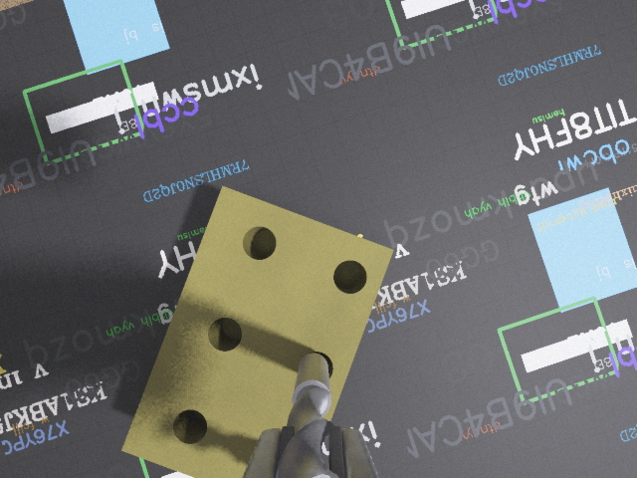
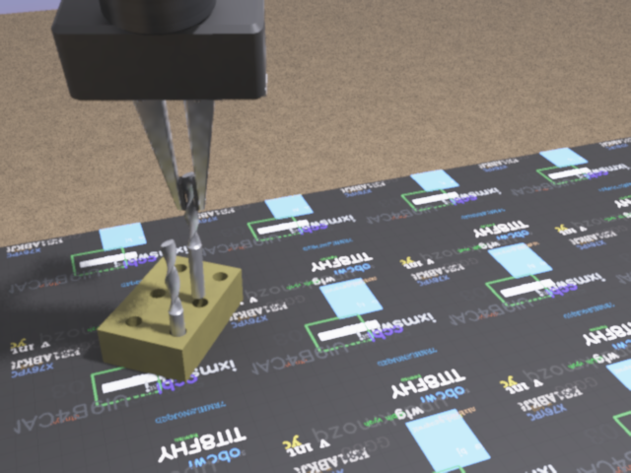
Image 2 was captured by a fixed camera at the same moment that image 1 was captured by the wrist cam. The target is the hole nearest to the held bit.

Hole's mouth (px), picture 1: (316, 368)
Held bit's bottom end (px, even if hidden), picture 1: (313, 367)
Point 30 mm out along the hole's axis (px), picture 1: (315, 391)
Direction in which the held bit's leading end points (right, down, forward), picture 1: [-0.01, 0.07, 1.00]
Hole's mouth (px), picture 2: (200, 302)
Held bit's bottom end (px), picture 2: (198, 295)
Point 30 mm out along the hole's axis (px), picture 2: (197, 271)
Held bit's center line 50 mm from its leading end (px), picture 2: (193, 240)
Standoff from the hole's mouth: 5 mm
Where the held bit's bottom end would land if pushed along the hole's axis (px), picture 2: (199, 301)
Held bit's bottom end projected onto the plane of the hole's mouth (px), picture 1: (313, 363)

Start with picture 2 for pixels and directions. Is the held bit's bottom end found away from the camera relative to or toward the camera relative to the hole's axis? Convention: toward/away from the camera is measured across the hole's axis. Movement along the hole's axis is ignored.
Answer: Away

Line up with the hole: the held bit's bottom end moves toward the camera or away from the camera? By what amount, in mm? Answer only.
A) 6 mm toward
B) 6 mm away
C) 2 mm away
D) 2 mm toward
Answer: D

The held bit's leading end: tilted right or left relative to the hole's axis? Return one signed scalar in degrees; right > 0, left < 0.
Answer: 0

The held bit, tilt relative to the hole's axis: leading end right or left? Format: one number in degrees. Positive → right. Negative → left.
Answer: 0

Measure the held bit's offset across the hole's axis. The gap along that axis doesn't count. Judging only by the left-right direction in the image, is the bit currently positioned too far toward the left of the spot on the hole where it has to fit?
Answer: Yes

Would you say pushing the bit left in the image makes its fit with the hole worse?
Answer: Yes

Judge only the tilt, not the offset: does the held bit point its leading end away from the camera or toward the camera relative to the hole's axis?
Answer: Toward

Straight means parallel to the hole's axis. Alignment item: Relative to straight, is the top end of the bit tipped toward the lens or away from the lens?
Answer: The top end is tipped 2° away from the lens.

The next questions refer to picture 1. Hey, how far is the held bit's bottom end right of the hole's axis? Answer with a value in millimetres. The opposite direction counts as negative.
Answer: -1

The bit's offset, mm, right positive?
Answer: -1 mm

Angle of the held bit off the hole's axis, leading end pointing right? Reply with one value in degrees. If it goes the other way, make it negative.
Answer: 0
